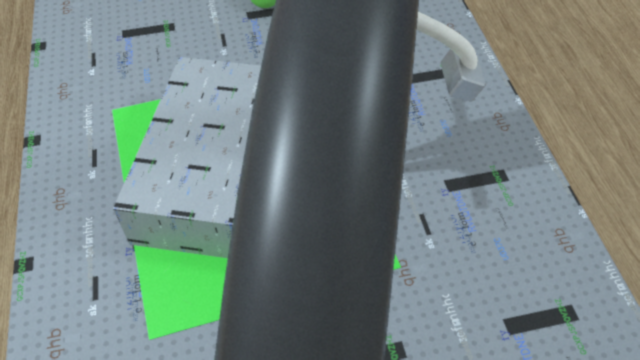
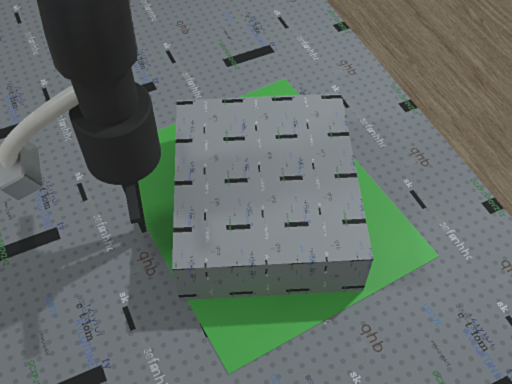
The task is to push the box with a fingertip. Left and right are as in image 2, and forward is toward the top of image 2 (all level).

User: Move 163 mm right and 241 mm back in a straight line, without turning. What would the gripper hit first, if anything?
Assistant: The box
